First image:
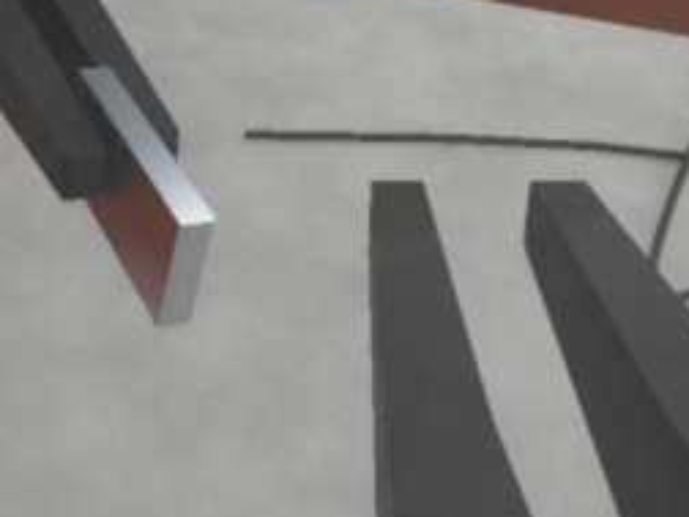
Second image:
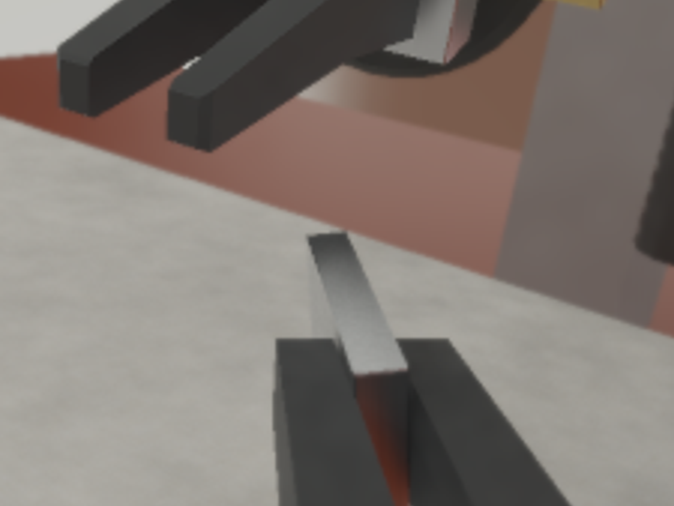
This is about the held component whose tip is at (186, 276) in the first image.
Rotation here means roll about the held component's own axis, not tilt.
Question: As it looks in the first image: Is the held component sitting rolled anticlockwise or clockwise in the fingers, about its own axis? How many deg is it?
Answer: 6.4° clockwise
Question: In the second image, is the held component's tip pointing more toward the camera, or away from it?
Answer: away
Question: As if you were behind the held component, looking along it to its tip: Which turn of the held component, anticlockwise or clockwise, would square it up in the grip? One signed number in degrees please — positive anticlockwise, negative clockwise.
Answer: -6.4
